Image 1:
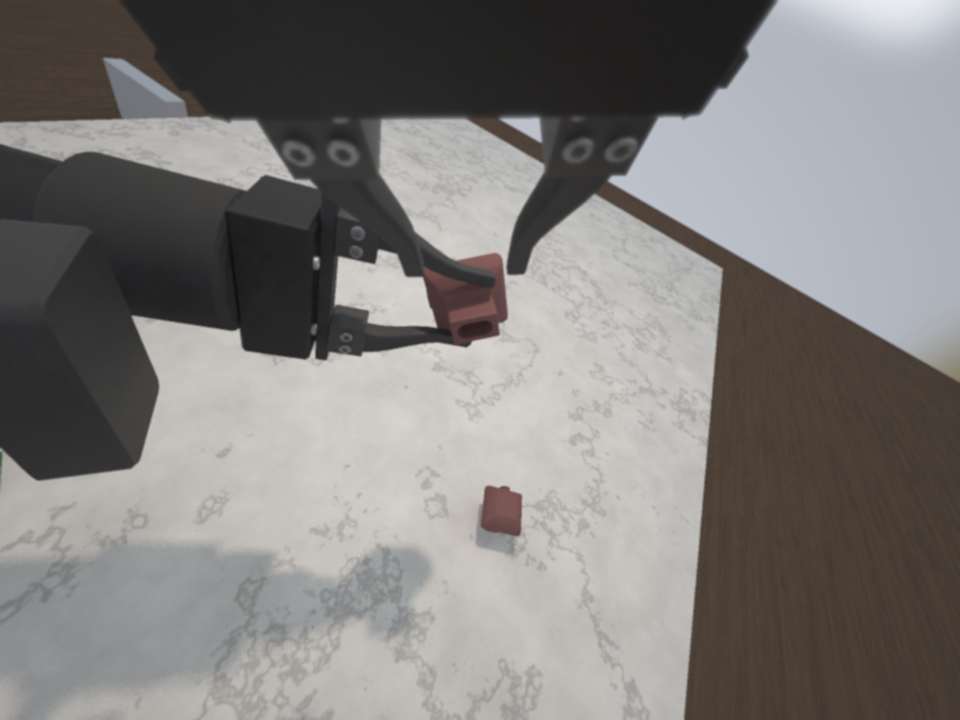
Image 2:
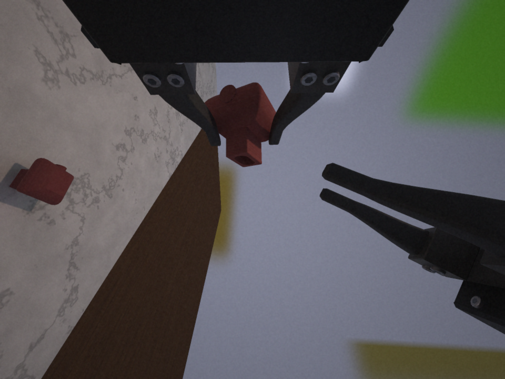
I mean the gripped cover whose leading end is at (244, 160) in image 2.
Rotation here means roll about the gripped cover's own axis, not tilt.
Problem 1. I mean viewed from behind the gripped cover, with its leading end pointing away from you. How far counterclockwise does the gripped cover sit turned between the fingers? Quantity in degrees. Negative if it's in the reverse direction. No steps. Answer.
-26

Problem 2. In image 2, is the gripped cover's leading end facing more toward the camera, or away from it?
Toward
